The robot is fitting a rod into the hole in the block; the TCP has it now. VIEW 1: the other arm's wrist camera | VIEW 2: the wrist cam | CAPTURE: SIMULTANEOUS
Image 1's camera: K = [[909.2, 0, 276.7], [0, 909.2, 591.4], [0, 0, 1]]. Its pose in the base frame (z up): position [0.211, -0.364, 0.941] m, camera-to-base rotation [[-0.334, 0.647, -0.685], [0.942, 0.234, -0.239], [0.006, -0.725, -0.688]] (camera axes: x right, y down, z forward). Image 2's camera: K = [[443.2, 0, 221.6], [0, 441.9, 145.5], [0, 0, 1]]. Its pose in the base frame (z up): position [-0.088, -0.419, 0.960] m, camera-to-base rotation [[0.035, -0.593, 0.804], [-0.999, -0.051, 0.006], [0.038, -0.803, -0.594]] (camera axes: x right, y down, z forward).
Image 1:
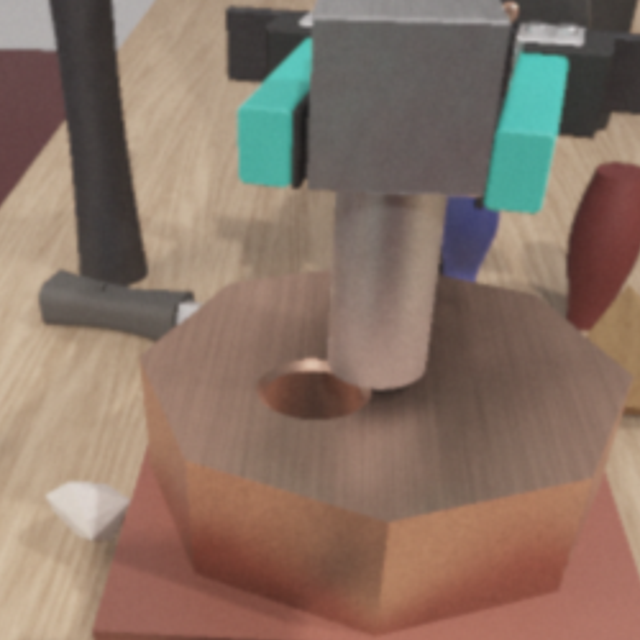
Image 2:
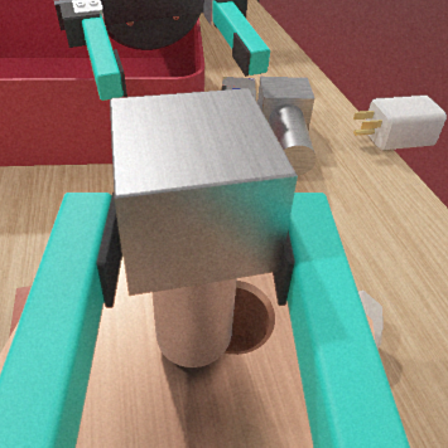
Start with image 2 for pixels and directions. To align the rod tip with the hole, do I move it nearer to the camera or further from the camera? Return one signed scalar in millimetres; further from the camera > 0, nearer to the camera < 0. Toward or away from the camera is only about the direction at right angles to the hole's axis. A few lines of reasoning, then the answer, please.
Image 2: leading end at (193, 329), hole at (233, 314)
Image 1: leading end at (375, 362), hole at (313, 388)
Let g be the gap along the axis, d the offset away from image 2's camera, and s the offset to the right in image 2
s ≈ -14.0 mm
In image 2 it looks -6.4 mm out along the axis: 0.54 g + 0.84 d + 0.06 s = -6.4
In image 1 it looks 7.2 mm out along the axis: 0.86 g - 0.49 d + 0.15 s = 7.2
Solving: g = 5.2 mm, d = -9.9 mm
Answer: 9.9
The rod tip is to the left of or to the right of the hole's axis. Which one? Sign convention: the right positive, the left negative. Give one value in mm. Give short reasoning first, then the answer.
Leading end at (193, 329), hole at (233, 314)
Gap along the axis ≈ 5.1 mm
Pushed straight in, it lands at (193, 337)
Its miss has a component of 38.9 px to the left
Scale that way ≈ 2.78 px/mm
Offset = 38.9 / 2.78 = 14.0 mm
Answer: -14.0
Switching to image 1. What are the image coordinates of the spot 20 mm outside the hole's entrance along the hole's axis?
(316, 318)
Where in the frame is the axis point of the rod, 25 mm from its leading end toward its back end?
(384, 272)
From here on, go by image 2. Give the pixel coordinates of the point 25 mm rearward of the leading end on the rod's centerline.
(193, 285)
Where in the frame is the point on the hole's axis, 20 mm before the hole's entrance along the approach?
(237, 280)
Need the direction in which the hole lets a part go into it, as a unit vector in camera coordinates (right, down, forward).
[-0.04, 0.80, 0.59]
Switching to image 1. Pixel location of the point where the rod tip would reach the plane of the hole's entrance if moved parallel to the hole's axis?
(374, 379)
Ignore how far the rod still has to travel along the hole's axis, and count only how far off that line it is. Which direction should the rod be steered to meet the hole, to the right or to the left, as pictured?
It should be steered to the left.
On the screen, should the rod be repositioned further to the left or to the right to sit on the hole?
It should be repositioned further to the left.
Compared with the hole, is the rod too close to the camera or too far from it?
Too far
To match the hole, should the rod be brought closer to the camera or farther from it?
Closer
